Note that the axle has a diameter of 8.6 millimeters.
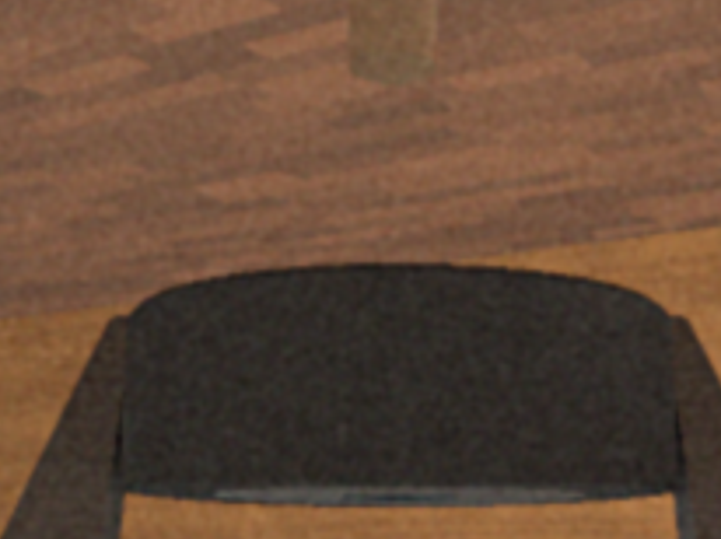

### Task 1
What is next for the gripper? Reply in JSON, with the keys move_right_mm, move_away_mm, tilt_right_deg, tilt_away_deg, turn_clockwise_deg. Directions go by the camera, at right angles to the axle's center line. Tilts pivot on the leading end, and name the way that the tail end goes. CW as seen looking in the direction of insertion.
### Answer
{"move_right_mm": -0.7, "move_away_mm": 0.2, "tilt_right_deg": 0, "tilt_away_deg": 0, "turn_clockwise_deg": 0}
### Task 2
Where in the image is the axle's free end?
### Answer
(392, 67)
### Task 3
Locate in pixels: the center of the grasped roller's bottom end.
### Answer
(399, 323)
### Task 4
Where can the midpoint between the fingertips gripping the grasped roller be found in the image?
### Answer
(398, 328)
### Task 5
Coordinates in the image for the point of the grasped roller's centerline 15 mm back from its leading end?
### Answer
(398, 487)
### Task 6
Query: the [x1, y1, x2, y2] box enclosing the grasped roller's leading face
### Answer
[127, 260, 669, 363]
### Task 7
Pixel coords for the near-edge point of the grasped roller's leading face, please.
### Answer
(400, 259)
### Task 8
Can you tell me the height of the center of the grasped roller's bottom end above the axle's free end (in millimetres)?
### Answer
25 mm
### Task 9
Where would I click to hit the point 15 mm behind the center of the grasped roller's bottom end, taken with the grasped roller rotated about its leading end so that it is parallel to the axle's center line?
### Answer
(399, 487)
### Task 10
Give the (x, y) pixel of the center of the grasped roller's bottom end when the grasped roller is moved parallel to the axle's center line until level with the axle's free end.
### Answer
(399, 66)
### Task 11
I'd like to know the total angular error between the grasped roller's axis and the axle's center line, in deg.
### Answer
0°
